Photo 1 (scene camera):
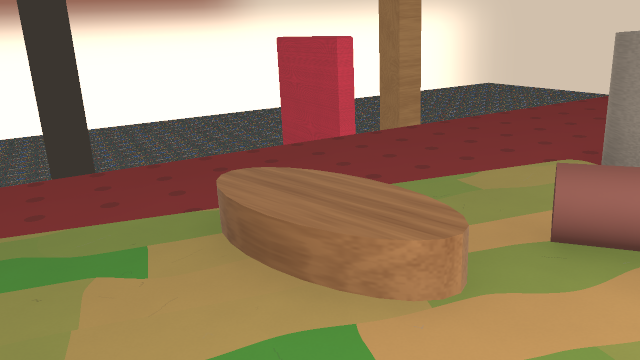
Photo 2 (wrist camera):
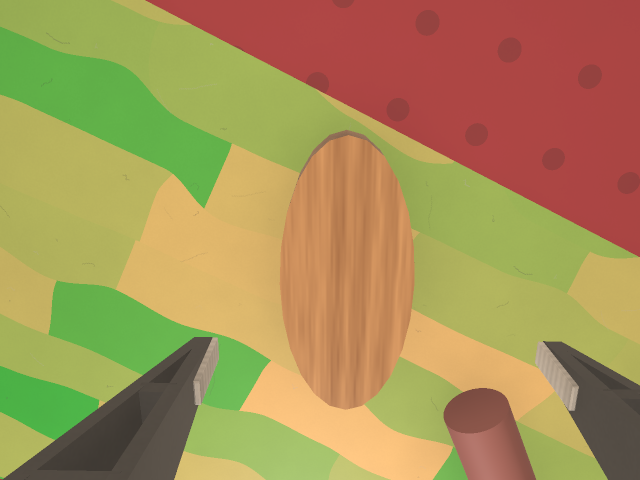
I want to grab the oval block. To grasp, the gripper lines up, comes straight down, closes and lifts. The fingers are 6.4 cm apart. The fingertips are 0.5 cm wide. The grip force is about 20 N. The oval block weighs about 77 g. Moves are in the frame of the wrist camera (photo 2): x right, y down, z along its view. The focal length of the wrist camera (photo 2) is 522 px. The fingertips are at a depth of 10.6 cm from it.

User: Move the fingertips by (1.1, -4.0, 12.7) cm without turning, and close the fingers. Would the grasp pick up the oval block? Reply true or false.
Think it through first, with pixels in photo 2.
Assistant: Open fingertips: (297, 199) and (441, 200)
Their height above the table: 0.7 cm
Way in: a finger hits the oval block at (294, 201).
Answer: false

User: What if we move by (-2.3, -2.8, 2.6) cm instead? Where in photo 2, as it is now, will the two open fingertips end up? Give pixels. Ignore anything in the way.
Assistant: (147, 215) and (401, 217)
